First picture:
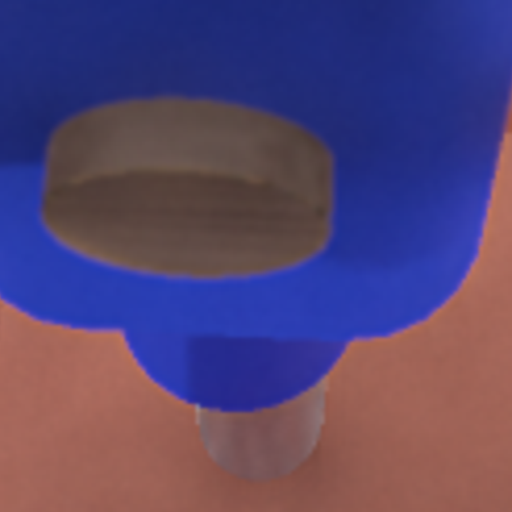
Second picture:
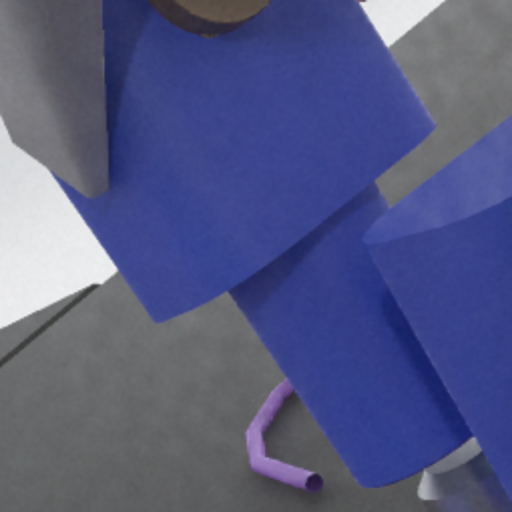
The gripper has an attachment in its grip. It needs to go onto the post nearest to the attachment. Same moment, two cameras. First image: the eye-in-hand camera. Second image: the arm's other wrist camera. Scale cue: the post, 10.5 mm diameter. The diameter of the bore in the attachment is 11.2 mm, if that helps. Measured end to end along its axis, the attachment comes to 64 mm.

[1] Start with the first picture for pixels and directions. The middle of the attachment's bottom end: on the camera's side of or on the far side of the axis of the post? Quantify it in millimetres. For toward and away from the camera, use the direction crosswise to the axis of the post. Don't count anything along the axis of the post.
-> 0.2 mm to the far side

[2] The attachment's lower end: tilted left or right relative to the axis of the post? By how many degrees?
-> 1° right

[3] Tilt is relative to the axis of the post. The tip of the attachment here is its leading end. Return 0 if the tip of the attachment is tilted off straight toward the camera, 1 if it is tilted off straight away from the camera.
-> 0

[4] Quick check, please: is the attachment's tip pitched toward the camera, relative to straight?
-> Yes

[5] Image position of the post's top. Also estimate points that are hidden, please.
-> (259, 305)

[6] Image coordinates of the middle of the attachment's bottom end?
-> (239, 291)

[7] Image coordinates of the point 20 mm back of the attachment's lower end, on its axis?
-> (229, 173)

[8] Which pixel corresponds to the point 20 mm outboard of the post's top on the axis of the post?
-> (259, 214)

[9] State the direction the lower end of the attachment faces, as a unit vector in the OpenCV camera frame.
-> [-0.02, 0.53, 0.85]

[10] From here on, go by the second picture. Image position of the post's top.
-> (457, 453)

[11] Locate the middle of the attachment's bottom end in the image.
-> (433, 437)

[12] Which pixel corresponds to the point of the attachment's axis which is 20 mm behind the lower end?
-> (317, 263)

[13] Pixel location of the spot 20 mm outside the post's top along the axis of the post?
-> (354, 274)

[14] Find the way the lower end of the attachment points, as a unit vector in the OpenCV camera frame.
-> [0.58, 0.79, 0.19]

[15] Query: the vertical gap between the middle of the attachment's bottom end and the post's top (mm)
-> 2.7

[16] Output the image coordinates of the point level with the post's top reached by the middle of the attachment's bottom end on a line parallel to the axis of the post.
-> (447, 461)

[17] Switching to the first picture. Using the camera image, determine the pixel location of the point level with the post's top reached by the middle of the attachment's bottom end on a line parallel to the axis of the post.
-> (239, 303)
